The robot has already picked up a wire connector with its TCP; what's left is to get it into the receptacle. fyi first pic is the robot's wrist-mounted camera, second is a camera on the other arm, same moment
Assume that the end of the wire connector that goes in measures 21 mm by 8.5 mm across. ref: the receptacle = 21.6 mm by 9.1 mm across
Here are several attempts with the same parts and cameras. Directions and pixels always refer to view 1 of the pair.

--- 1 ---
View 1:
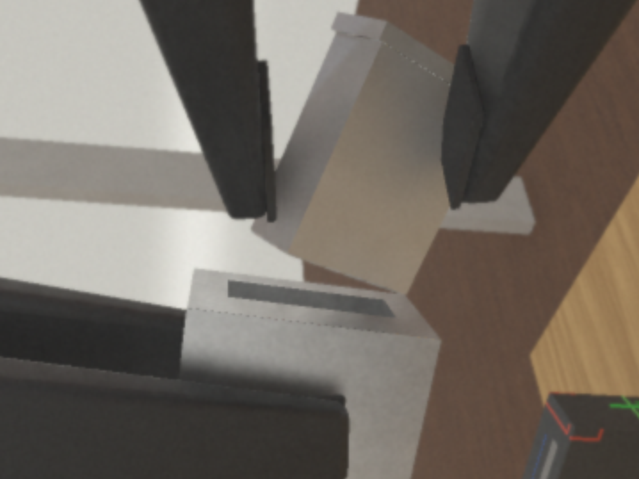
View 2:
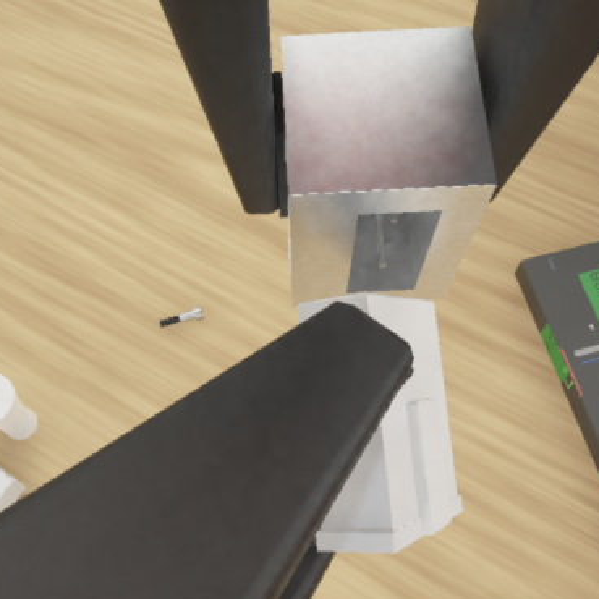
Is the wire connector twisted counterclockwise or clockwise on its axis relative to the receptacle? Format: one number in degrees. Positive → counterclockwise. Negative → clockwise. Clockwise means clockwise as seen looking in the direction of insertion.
31
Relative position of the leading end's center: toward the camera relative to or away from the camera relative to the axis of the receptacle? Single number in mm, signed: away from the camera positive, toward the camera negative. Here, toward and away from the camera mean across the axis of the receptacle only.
-2.3
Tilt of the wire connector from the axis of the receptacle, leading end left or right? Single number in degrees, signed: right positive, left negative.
-15
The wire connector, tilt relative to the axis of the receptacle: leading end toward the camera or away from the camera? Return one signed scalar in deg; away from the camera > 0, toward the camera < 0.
-6
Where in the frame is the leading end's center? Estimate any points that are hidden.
[329, 265]
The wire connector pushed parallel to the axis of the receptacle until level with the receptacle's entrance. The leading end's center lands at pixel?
[322, 305]
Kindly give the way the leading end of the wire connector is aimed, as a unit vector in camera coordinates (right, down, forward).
[-0.40, 0.89, 0.24]

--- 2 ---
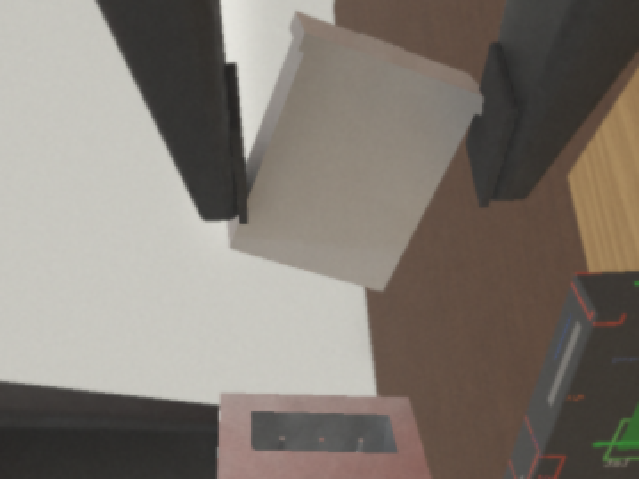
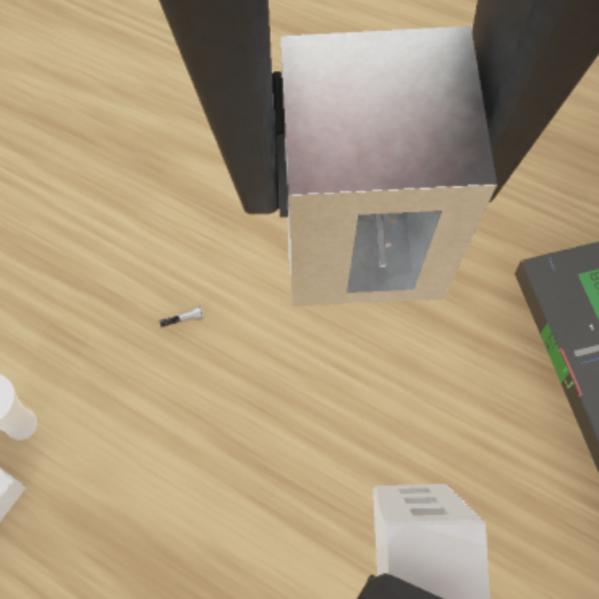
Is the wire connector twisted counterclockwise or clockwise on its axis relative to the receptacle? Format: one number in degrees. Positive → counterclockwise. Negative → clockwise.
3
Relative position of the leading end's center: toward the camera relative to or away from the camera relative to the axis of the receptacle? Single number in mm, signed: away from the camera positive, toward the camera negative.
-0.9
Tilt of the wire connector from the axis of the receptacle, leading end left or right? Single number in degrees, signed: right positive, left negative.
-17
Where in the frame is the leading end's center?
[303, 255]
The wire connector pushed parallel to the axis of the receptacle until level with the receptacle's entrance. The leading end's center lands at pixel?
[287, 431]
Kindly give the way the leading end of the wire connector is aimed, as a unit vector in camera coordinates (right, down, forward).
[-0.33, 0.77, 0.54]

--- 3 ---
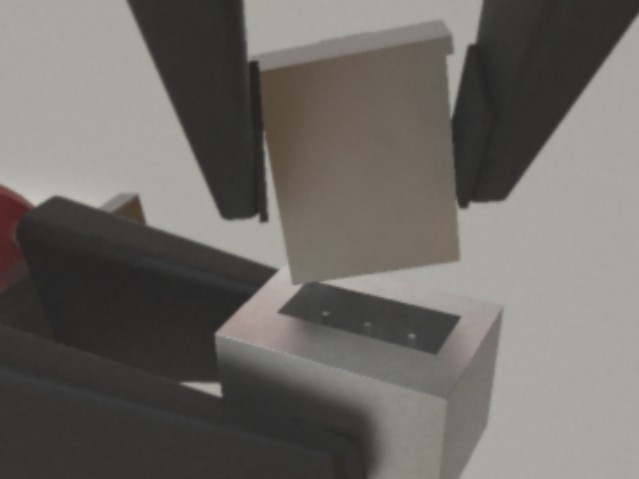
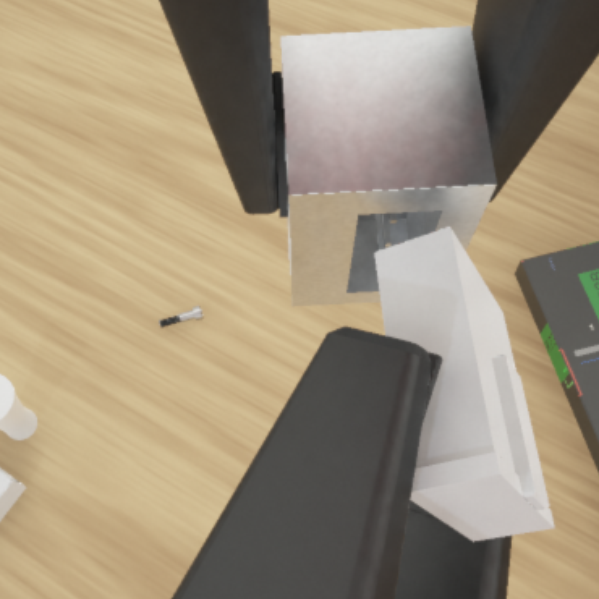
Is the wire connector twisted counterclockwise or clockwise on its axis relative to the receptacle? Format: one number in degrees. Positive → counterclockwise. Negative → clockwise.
27
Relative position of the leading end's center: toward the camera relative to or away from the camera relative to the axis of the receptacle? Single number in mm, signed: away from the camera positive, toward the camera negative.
5.9
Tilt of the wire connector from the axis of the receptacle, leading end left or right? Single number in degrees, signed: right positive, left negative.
8
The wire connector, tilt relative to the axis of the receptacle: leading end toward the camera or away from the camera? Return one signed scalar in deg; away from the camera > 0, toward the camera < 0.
-4
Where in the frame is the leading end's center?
[373, 260]
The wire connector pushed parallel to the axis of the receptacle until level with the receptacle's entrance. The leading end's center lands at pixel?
[372, 290]
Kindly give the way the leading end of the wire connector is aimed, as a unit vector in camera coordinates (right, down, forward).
[0.19, 0.84, 0.51]

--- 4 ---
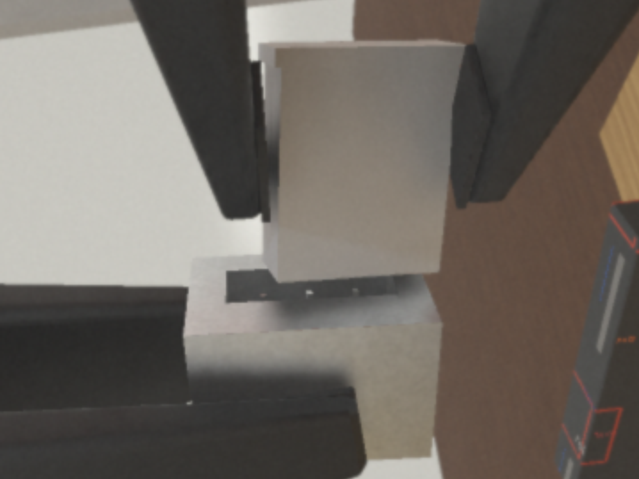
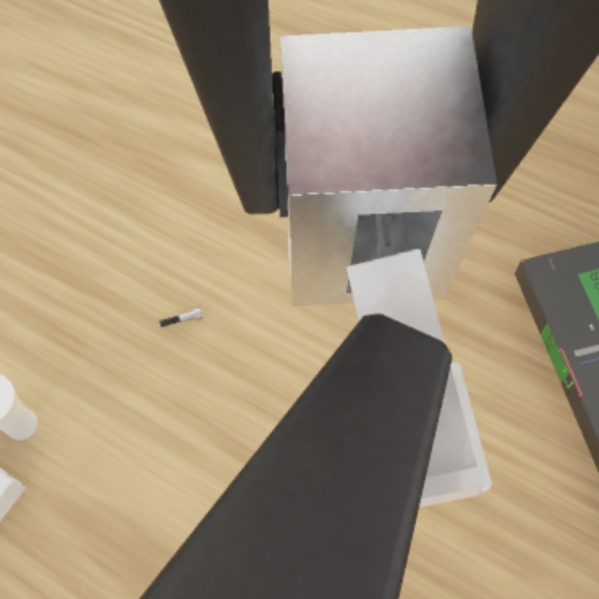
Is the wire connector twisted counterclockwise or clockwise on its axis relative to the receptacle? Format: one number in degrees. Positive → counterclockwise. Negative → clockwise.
11
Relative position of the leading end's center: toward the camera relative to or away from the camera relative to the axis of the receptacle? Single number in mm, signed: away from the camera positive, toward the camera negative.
0.9
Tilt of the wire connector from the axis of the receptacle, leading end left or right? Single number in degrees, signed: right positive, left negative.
-3
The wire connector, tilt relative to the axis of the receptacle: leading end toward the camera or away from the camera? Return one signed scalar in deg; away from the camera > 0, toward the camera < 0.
-8
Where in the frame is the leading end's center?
[348, 267]
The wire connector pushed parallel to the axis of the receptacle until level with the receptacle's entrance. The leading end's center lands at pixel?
[348, 278]
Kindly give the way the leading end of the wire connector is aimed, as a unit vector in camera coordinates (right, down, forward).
[0.00, 0.91, 0.41]

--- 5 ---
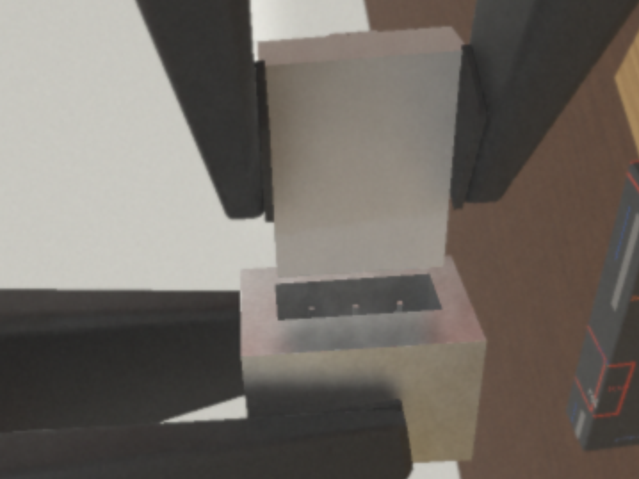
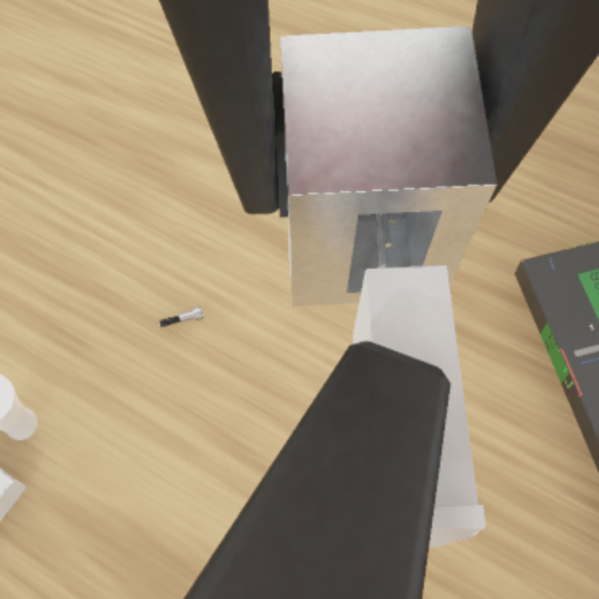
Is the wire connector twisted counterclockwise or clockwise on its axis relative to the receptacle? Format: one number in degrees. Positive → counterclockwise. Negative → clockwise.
0
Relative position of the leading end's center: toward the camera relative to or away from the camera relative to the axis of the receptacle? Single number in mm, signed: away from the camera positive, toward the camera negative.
0.0
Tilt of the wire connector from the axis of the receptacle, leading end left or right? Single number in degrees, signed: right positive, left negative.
0
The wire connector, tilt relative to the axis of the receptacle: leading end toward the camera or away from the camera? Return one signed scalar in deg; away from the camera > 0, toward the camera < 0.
0
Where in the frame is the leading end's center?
[356, 256]
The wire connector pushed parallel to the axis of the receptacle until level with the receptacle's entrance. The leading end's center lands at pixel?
[355, 296]
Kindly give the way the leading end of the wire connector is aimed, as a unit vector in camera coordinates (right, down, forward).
[0.07, 0.80, 0.60]

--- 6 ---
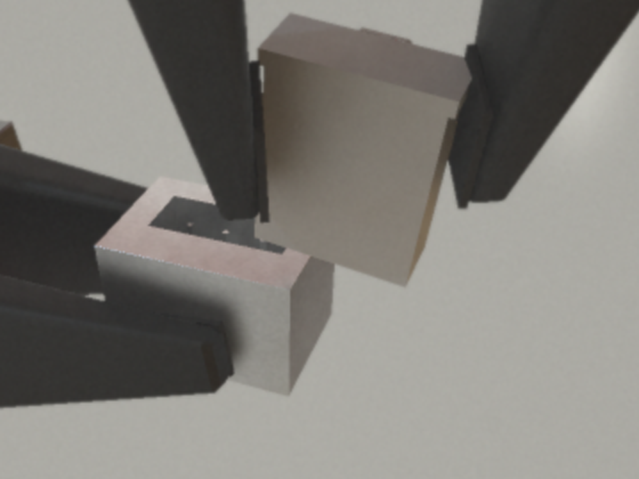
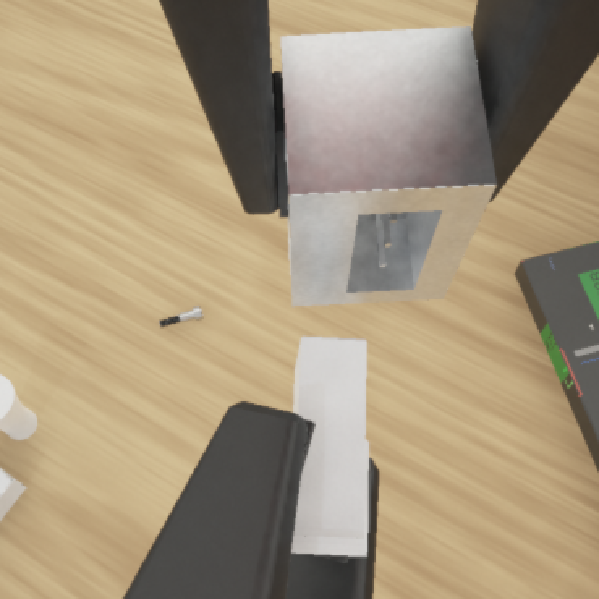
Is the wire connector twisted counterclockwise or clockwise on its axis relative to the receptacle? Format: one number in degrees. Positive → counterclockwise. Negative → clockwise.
-3
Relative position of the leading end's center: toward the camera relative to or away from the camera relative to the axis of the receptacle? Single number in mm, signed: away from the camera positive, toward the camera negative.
-13.6
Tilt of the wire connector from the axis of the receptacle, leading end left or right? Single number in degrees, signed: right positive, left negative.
-4
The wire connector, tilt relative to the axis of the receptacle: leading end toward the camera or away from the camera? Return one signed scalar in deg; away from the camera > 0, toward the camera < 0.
7
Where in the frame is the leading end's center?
[339, 244]
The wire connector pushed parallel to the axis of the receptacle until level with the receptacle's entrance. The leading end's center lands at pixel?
[337, 278]
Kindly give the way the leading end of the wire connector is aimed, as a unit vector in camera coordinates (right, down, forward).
[-0.03, 0.66, 0.75]
